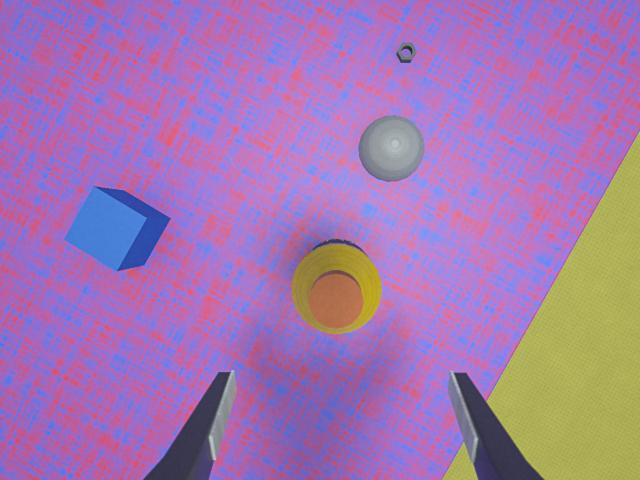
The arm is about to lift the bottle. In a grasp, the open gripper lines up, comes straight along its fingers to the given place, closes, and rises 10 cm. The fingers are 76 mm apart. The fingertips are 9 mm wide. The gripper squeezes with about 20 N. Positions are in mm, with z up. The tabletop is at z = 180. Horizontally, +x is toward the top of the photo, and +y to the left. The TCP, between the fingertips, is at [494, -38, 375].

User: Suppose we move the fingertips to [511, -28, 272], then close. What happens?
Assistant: It's held firmly, and lifts cleanly.

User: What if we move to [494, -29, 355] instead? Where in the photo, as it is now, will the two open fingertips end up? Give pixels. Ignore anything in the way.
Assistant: [226, 362] and [414, 362]

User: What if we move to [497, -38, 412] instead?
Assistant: [203, 419] and [483, 421]

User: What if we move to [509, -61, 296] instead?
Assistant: [313, 298] and [456, 298]

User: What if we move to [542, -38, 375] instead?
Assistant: [234, 245] and [450, 243]
